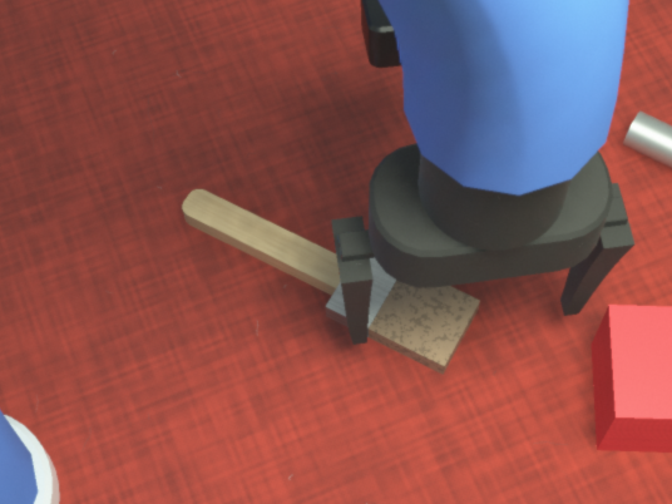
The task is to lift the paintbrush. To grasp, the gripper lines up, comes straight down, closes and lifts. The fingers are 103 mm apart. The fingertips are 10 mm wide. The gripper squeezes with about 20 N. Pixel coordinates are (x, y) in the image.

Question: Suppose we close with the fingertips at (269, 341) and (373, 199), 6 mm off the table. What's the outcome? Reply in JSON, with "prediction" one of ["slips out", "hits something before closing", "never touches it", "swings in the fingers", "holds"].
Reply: {"prediction": "holds"}
